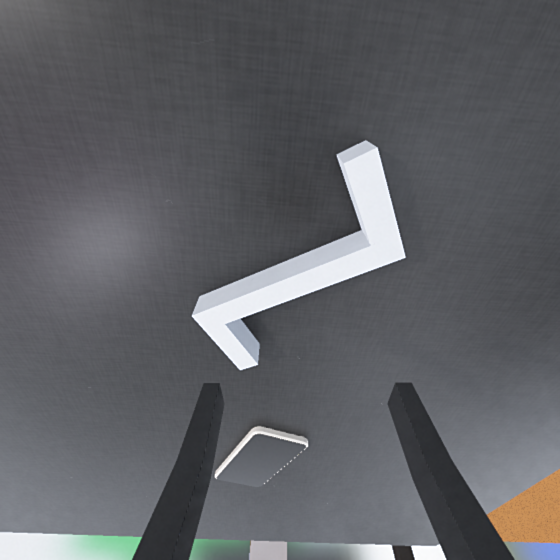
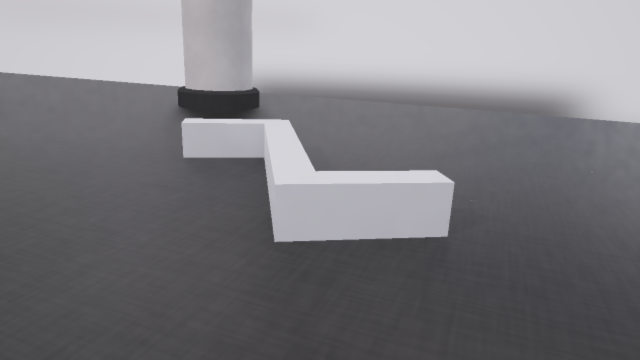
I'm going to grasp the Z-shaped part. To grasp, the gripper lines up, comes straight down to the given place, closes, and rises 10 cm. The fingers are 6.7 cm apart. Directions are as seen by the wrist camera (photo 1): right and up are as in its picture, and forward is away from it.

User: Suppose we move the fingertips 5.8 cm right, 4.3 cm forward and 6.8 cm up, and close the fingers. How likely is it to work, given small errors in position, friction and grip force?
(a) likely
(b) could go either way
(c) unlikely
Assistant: b

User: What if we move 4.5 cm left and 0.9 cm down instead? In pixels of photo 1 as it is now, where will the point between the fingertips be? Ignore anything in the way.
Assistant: [194, 416]

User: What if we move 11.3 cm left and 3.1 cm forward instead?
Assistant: [79, 368]

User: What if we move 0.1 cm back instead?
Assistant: [306, 393]

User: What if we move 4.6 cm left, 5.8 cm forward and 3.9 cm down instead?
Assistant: [220, 419]
